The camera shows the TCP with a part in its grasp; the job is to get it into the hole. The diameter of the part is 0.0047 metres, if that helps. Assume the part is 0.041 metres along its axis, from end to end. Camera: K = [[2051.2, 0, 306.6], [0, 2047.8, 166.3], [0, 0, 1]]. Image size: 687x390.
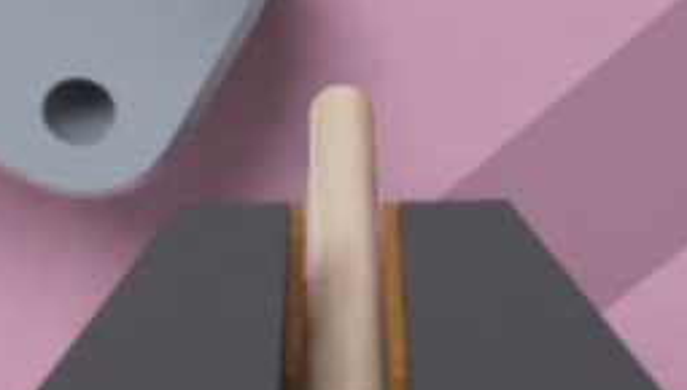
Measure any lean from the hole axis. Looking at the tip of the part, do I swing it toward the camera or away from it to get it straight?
Away

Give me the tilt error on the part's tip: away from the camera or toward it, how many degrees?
Toward the camera, 2°

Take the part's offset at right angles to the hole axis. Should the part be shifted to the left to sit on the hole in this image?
Yes

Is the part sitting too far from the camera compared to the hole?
No

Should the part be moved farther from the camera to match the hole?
Yes

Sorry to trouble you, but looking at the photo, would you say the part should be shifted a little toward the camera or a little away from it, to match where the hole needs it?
away
